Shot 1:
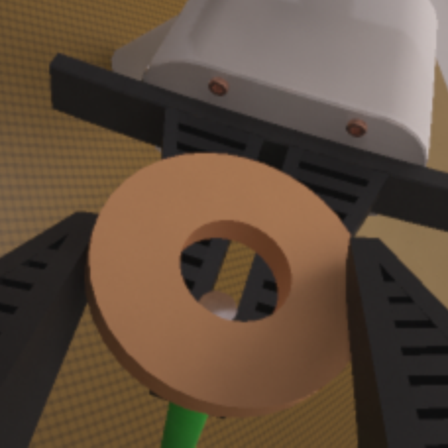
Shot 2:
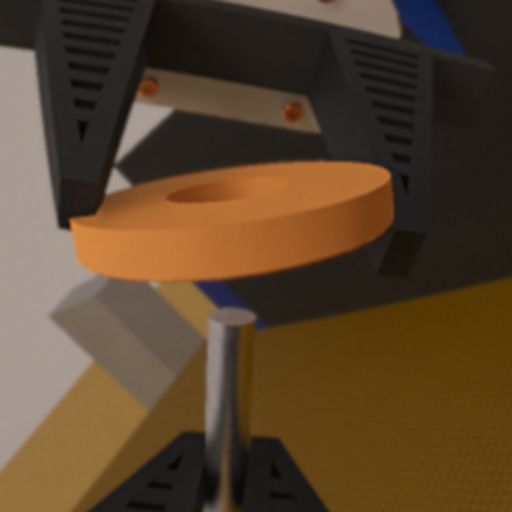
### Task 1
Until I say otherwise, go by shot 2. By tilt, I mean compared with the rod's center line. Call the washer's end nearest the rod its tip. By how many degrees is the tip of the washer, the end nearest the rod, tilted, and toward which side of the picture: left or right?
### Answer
10° to the right
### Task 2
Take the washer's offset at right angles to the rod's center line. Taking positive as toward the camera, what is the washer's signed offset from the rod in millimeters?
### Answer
-2 mm
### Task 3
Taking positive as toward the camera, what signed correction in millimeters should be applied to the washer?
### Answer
+2 mm
